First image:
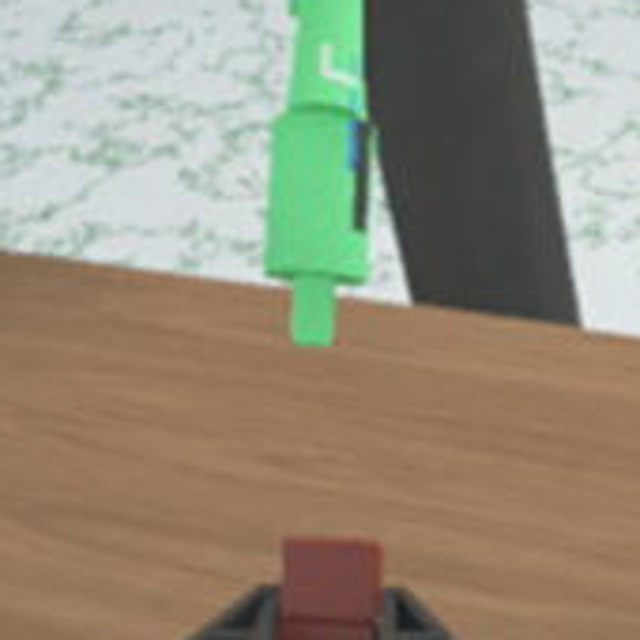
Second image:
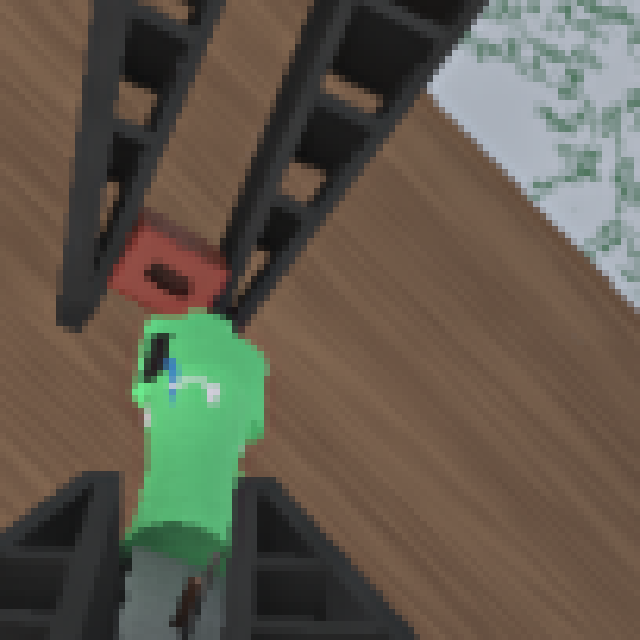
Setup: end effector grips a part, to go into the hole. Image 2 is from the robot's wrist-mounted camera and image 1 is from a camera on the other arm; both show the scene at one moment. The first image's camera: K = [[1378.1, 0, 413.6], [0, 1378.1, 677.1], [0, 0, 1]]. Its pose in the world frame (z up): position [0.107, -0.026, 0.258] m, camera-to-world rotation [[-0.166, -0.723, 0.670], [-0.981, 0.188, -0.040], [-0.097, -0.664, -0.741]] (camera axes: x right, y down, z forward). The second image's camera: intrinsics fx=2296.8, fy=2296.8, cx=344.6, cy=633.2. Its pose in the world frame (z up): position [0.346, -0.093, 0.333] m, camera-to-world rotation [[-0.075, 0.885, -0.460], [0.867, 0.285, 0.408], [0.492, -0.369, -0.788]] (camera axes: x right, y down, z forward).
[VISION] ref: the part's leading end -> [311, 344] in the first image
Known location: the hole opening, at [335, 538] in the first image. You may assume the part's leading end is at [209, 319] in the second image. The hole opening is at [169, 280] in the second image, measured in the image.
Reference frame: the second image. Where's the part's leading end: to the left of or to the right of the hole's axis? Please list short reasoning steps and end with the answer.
Tip at [209, 319], hole at [169, 280]
Gap along the axis ≈ 19.7 mm
Pushed straight in, it lands at [201, 293]
Its miss has a component of 32.3 px to the right
Scale that way ≈ 10.35 px/mm
Offset = 32.3 / 10.35 = 3.1 mm
So: right
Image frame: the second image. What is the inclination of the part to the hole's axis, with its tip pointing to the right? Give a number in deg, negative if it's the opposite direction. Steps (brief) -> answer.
Tip at [209, 319]
50 mm back along its center line: [182, 539]
If it were straight, that would be at [236, 416]
The difference has a component of 55.2 px to the left
At about 14.63 px/mm, that's 55.2 / 14.63 = 3.8 mm
Its back end leans asin(3.8 / 50) = 4° that way, so its tip points to the right
So: 4
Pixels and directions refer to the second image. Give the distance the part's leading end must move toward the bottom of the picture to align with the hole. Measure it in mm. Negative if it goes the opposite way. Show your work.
Tip at [209, 319], hole at [169, 280]
Gap along the axis ≈ 19.7 mm
Pushed straight in, it lands at [201, 293]
Its miss has a component of 13.1 px toward the bottom of the picture
Scale that way ≈ 10.37 px/mm
Offset = 13.1 / 10.37 = 1.3 mm
So: -1.3
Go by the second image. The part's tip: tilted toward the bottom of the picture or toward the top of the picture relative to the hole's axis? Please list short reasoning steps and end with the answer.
Tip at [209, 319]
50 mm back along its center line: [182, 539]
If it were straight, that would be at [236, 416]
The difference has a component of 124.1 px toward the bottom of the picture
At about 14.36 px/mm, that's 124.1 / 14.36 = 8.6 mm
Its back end leans asin(8.6 / 50) = 10° that way, so its tip points toward the top of the picture
So: up
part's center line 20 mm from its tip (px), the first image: [321, 161]
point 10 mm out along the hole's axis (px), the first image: [340, 441]
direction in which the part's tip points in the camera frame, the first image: [-0.04, 0.99, -0.12]
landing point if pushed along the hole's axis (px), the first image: [302, 537]
